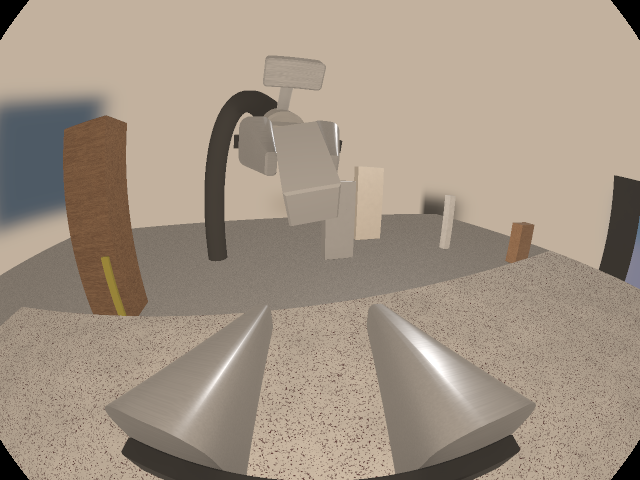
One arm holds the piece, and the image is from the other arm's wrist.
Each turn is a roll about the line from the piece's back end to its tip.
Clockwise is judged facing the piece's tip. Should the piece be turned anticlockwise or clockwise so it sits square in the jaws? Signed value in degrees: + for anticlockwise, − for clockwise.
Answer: -13.2

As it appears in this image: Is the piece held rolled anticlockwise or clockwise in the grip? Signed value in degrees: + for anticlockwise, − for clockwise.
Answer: 13.2
